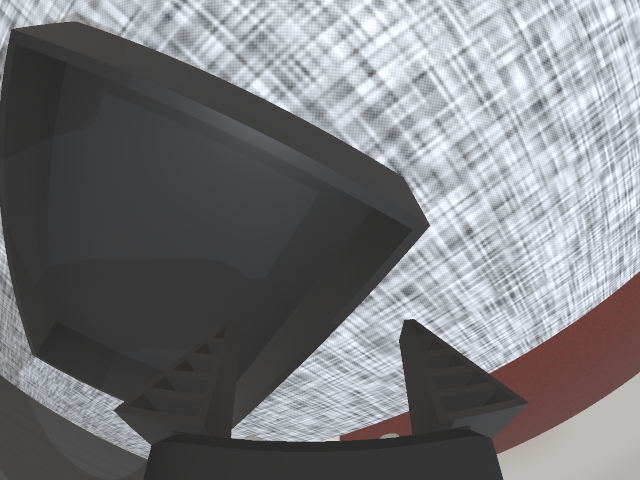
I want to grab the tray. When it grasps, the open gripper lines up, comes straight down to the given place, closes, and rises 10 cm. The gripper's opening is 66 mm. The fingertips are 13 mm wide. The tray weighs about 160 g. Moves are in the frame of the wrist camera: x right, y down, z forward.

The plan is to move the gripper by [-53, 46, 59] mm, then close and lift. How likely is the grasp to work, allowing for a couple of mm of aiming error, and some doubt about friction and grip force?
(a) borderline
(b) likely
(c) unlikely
b

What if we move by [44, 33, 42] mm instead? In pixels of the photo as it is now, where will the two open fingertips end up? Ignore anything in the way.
[340, 370] and [454, 361]

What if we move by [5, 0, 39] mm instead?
[264, 313] and [391, 310]
